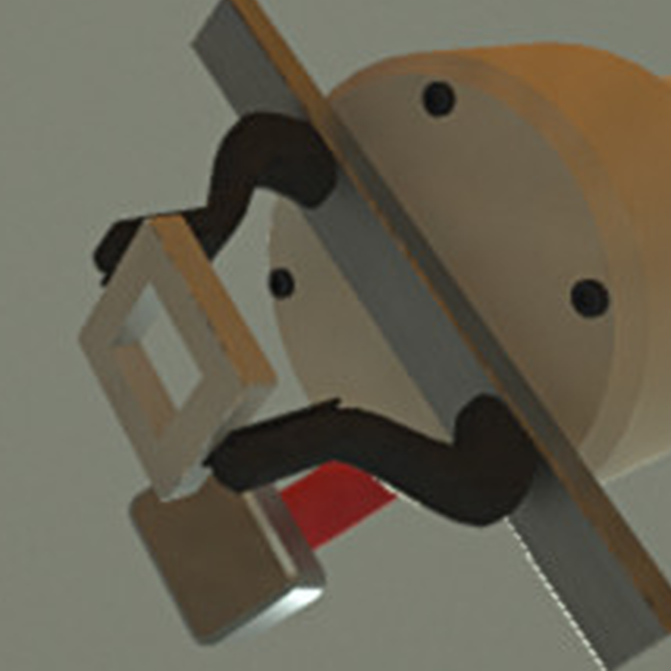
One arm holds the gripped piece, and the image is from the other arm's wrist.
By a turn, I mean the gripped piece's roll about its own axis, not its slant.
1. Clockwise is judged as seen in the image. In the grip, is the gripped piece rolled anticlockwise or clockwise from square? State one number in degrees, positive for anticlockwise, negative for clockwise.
3
